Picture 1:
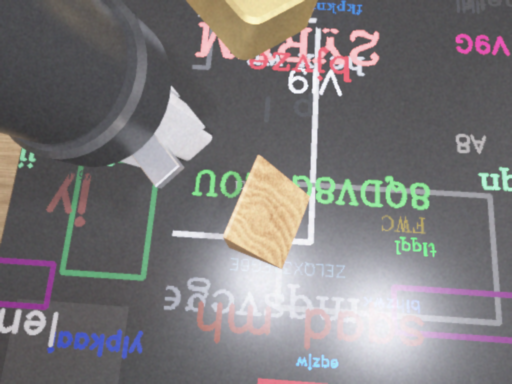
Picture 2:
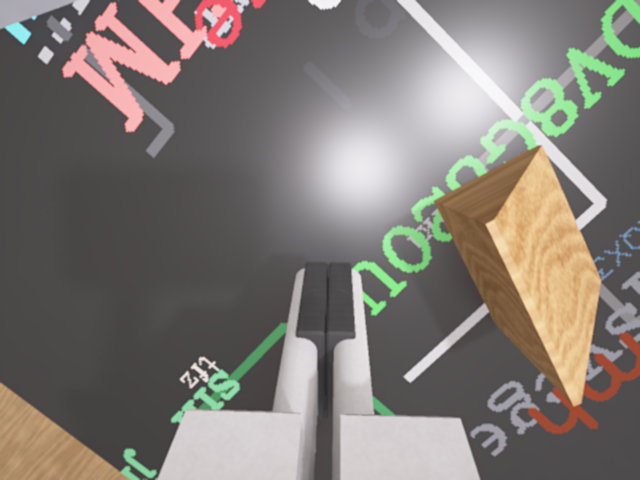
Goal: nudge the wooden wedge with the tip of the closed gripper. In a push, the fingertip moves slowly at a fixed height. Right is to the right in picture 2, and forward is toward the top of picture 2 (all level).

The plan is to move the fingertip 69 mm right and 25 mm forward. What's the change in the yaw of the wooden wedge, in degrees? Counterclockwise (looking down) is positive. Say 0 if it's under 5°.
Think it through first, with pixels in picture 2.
The push goes from [328, 301] to [595, 214].
In picture 2, it goes mostly right.
The center of mass is at [523, 259]. Projected to the push's height, it's at [559, 279].
The push's line passes above the center of mass.
Pushing right, above the center of mass, turns it clockwise.
Answer: -53

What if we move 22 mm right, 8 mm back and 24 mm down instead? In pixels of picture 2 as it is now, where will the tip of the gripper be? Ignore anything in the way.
[392, 298]

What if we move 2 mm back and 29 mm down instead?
[329, 276]

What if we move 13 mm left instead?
[281, 301]
